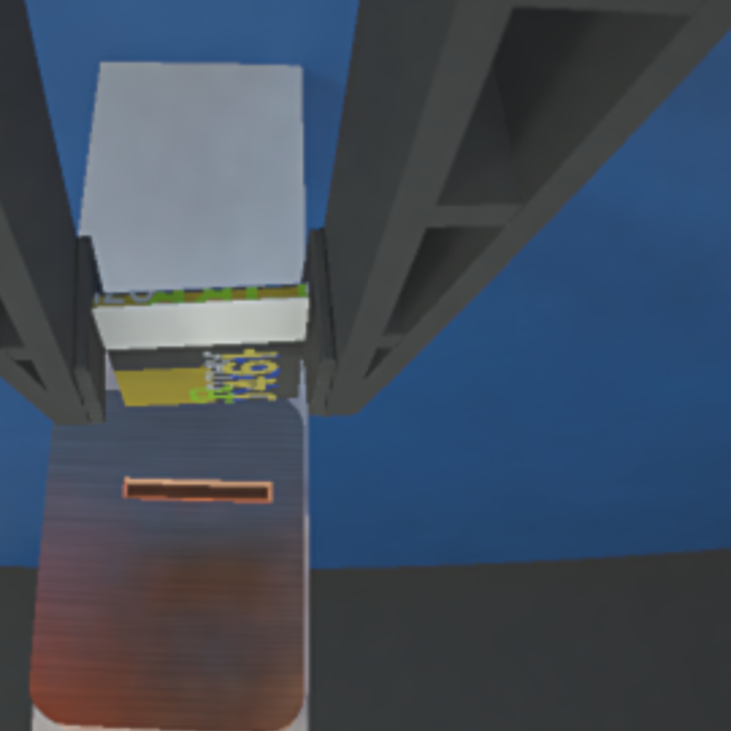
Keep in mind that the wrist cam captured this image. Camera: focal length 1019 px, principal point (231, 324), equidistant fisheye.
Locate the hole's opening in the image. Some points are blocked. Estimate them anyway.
(197, 490)
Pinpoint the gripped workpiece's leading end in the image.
(211, 395)
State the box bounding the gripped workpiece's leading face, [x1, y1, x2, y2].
[126, 384, 298, 406]
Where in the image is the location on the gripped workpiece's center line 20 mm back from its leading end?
(204, 338)
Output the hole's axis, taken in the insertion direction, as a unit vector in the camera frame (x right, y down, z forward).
[-0.01, 0.47, 0.88]
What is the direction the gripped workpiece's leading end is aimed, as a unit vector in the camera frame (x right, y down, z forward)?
[0.02, 0.41, 0.91]
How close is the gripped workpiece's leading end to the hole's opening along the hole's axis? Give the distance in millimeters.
37 mm
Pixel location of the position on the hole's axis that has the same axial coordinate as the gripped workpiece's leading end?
(191, 404)
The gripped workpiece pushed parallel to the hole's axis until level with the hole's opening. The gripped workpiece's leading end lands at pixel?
(213, 483)
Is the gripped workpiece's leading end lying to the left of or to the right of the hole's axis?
Right
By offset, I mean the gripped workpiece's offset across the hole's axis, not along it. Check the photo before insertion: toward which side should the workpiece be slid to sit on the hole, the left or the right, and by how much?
The left, 3 mm
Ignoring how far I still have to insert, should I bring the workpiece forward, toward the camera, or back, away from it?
I should bring it forward.
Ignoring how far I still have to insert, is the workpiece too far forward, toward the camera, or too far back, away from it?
It's too far back.
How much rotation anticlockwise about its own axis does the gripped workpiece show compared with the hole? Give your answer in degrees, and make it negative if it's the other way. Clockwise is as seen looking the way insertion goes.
4
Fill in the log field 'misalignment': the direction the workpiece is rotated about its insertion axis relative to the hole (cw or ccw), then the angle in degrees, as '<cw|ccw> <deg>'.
ccw 4
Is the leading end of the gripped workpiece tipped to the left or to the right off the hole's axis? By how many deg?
Right, 2°
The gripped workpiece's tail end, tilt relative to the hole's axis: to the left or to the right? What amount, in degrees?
Left, 2°
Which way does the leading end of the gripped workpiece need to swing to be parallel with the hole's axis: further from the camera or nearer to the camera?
Nearer
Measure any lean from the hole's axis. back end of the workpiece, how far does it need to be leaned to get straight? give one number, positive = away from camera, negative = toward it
+4°
